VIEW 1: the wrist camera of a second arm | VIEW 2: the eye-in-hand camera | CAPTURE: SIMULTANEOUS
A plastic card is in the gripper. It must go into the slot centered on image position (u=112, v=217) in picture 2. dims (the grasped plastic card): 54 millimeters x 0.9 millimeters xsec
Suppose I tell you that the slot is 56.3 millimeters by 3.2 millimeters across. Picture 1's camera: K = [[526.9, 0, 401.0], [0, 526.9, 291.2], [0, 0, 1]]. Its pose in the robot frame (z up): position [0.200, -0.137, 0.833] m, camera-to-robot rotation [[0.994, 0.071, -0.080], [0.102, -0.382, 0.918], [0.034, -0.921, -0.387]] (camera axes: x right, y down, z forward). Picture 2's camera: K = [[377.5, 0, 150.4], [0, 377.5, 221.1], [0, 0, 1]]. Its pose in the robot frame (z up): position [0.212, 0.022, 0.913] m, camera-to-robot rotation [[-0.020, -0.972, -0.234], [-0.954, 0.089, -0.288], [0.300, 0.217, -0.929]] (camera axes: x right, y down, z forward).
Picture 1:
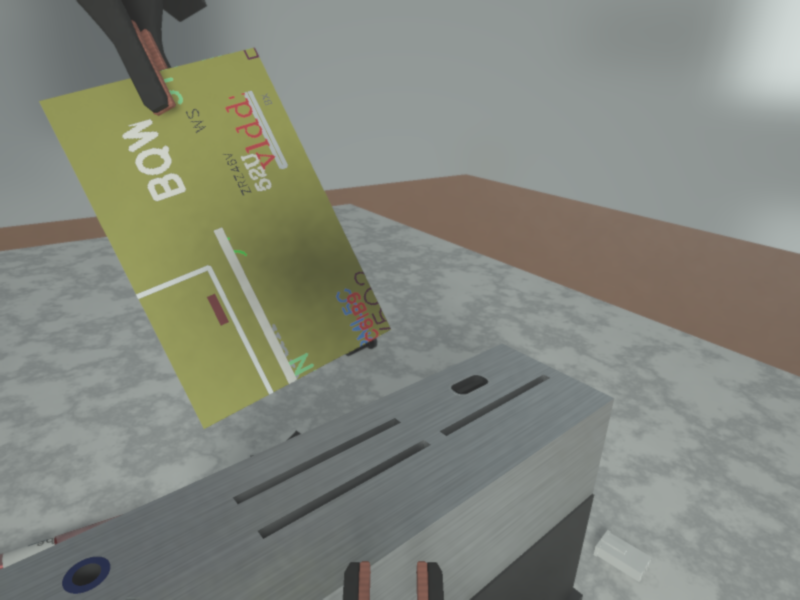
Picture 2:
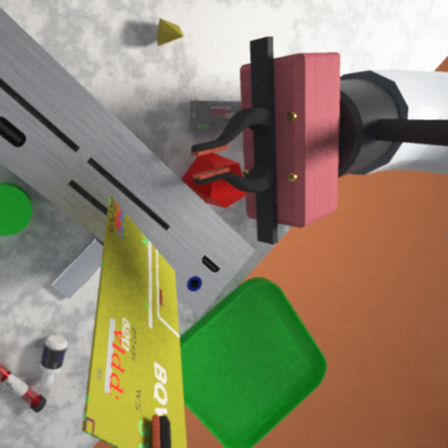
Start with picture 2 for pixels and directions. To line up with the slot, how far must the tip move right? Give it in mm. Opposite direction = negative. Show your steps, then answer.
Tip at [145, 237], slot at [112, 217]
Gap along the axis ≈ 32.0 mm
Pushed straight in, it lands at [127, 221]
Its miss has a component of 14.5 px right
Scale that way ≈ 1.9 px/mm
Offset = 14.5 / 1.9 = 7.6 mm
Answer: -7.6

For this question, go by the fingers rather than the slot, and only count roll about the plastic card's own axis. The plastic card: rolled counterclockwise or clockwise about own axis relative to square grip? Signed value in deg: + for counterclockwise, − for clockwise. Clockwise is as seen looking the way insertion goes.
+31

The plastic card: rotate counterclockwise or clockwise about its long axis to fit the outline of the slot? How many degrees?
Counterclockwise, 12°

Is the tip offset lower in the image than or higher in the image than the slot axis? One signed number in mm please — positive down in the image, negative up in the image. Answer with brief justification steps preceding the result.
Tip at [145, 237], slot at [112, 217]
Gap along the axis ≈ 32.0 mm
Pushed straight in, it lands at [127, 221]
Its miss has a component of 5.4 px down in the image
Scale that way ≈ 1.89 px/mm
Offset = 5.4 / 1.89 = 2.9 mm
Answer: +2.9

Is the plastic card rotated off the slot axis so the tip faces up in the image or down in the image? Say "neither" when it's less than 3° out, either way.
Up

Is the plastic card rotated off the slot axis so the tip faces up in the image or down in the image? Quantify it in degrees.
Up, 30°

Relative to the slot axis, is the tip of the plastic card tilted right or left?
Right

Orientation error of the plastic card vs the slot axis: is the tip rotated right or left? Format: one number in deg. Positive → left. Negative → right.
-15

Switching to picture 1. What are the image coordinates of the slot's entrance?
[325, 456]

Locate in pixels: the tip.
[304, 375]

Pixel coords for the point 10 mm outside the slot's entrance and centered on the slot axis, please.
[324, 428]

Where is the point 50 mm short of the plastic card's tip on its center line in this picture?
[218, 201]

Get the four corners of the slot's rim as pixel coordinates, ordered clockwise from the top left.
[232, 497], [394, 417], [401, 422], [237, 504]

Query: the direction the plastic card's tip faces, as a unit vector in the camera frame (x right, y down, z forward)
[0.43, 0.90, 0.04]

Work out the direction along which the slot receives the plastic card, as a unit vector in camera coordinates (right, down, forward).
[-0.03, 0.92, 0.39]

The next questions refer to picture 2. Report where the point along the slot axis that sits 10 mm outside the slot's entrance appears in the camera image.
[117, 221]

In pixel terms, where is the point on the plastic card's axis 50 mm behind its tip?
[144, 340]

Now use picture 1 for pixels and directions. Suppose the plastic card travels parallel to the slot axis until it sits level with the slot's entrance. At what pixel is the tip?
[308, 472]
